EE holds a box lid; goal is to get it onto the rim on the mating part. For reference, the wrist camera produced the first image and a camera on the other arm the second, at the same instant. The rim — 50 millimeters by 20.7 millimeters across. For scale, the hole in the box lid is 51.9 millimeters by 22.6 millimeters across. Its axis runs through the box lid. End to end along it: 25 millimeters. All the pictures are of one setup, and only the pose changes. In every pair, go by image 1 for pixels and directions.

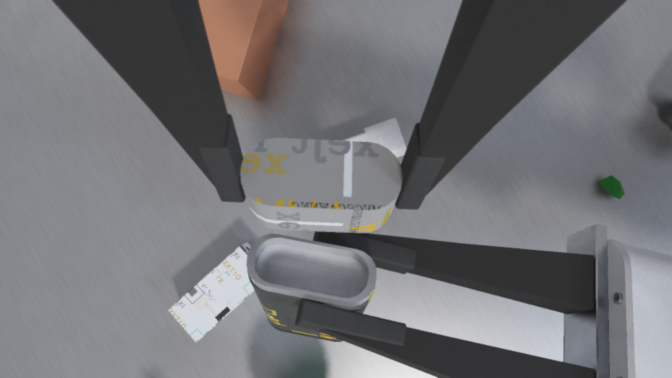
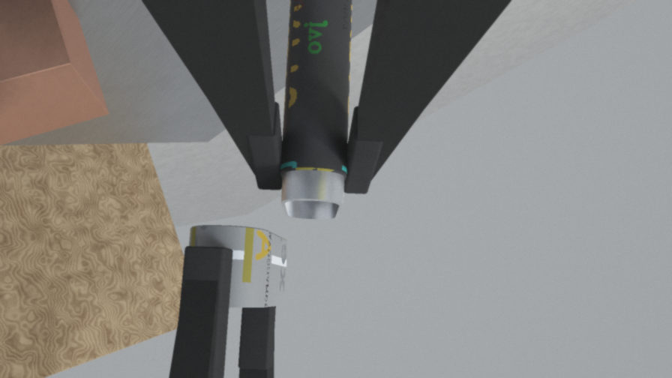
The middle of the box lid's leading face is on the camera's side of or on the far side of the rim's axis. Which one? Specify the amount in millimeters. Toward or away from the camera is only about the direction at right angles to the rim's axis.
Far side, 24 mm
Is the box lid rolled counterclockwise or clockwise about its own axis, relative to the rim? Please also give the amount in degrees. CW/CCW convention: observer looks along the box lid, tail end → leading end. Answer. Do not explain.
Counterclockwise, 9°
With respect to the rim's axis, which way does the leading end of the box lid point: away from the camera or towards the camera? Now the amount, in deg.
0°
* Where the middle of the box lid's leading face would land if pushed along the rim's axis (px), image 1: (320, 208)
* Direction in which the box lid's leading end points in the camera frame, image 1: [-0.04, 0.39, 0.92]

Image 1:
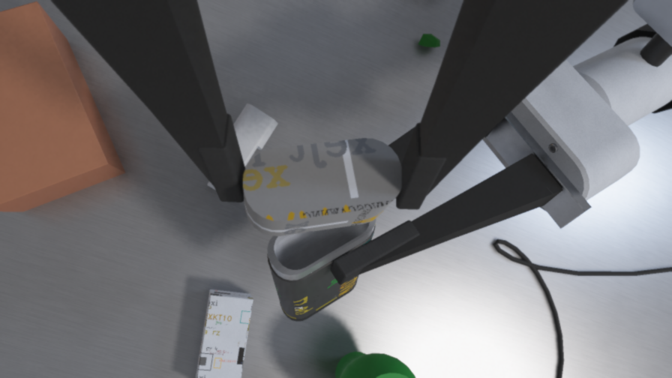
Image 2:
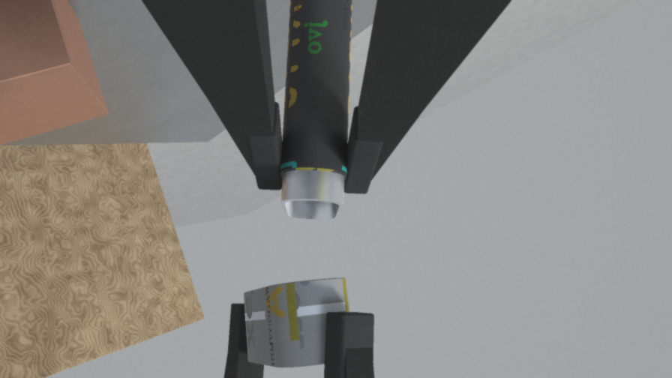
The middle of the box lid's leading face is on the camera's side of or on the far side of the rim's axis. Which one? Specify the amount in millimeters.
Far side, 5 mm
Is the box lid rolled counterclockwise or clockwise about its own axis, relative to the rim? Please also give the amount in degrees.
Clockwise, 21°
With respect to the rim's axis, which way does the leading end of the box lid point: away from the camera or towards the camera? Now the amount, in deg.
Away, 6°
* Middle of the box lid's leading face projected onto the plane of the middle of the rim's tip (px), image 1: (316, 221)
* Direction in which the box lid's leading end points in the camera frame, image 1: [-0.14, 0.29, 0.95]

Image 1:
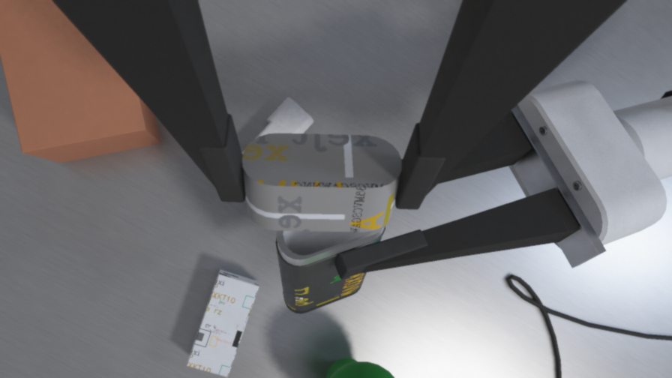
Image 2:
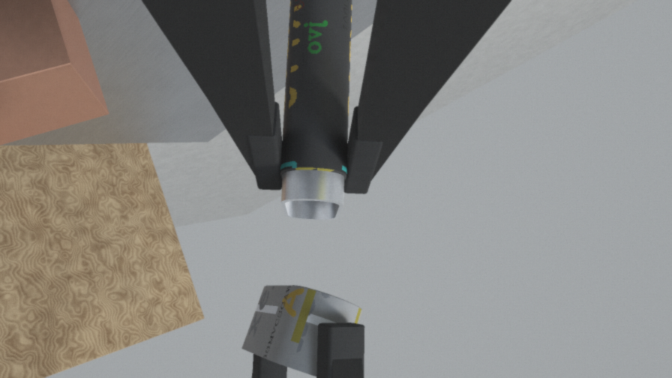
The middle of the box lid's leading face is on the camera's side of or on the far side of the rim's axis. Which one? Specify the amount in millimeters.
Camera's side, 4 mm
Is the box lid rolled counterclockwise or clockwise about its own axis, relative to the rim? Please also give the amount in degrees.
Clockwise, 21°
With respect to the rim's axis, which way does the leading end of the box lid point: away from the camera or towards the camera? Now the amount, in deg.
Towards, 18°
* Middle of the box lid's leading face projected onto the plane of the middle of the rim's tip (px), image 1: (317, 231)
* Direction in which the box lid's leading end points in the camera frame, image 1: [-0.06, 0.66, 0.75]

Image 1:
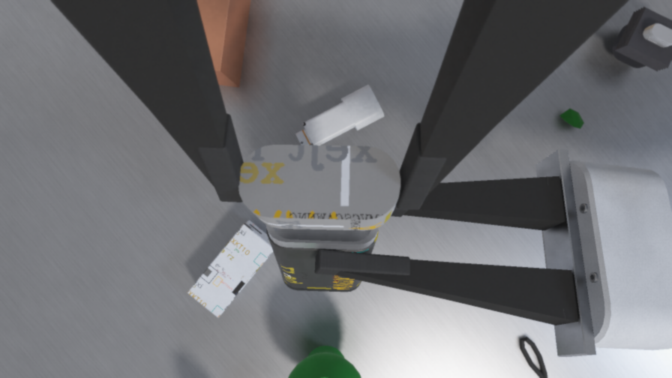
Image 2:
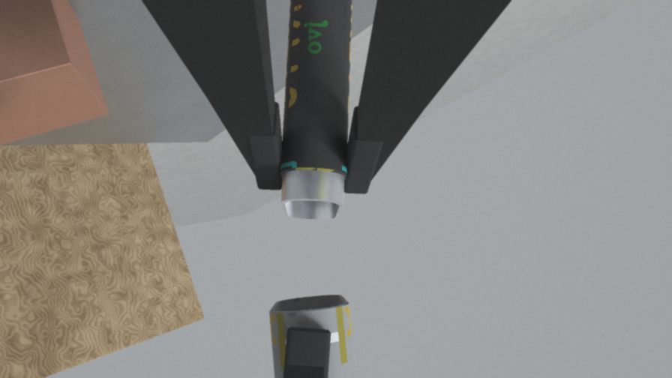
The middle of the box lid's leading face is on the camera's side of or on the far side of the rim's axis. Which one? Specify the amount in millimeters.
0 mm
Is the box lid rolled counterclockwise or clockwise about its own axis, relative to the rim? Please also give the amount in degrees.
0°
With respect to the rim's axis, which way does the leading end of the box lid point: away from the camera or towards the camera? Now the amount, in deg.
Away, 8°
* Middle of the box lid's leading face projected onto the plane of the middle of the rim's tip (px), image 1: (323, 221)
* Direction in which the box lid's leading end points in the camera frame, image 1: [0.04, 0.22, 0.97]
